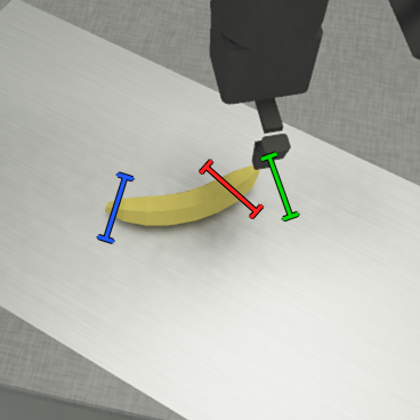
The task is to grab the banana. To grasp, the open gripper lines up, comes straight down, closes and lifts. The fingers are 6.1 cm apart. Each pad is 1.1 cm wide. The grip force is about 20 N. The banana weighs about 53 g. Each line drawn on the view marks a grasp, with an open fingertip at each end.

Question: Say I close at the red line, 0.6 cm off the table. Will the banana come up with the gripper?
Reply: Yes
